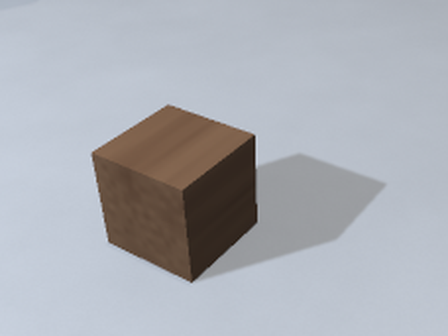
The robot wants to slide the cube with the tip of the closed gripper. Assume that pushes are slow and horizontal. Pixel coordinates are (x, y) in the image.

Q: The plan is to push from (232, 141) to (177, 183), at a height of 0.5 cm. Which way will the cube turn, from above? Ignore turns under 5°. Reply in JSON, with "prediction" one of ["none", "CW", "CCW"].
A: {"prediction": "CCW"}
